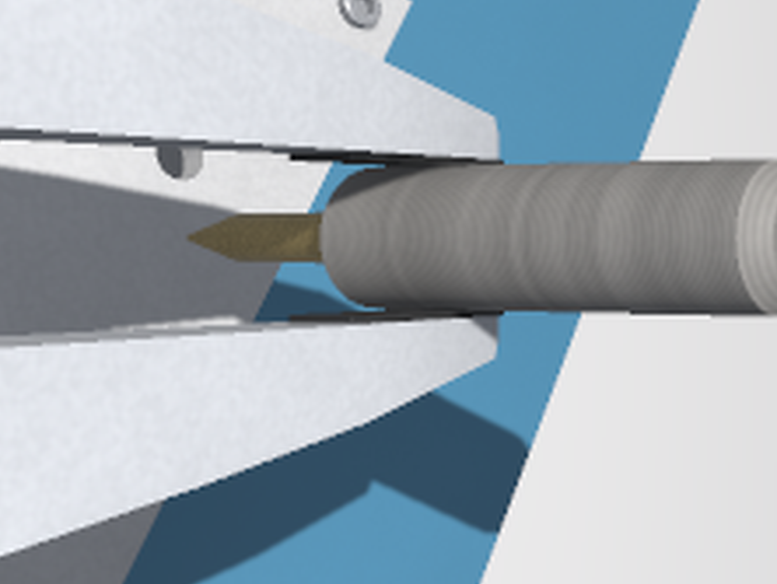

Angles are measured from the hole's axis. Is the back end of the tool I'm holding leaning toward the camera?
No.
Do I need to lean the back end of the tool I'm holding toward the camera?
Yes.
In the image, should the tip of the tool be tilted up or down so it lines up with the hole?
down
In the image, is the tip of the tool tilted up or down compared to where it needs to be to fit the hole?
up
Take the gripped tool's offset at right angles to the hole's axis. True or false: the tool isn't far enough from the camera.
True
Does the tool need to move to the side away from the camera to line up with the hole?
Yes
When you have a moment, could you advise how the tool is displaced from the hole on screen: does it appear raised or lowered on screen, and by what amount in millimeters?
Lowered, 7.8 mm
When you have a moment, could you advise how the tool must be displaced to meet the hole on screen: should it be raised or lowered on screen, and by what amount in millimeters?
Raised, 7.8 mm
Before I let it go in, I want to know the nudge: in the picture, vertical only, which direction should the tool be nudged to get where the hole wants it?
Up
